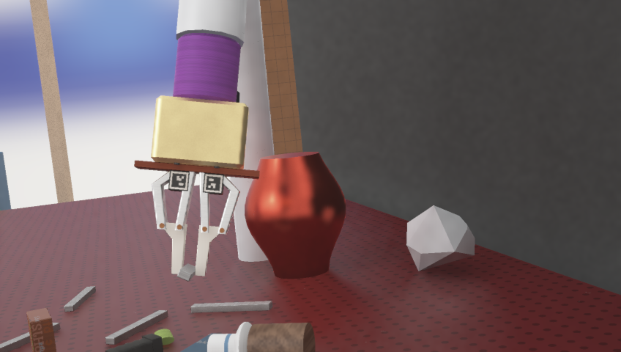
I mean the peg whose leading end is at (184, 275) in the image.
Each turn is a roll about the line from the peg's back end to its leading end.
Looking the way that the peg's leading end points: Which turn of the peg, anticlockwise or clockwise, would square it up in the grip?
Clockwise
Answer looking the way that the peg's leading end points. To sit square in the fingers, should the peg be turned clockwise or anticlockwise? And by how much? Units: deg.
Clockwise, 18°
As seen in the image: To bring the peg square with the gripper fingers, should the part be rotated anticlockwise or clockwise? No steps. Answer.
Anticlockwise
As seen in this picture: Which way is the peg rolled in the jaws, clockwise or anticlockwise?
Clockwise
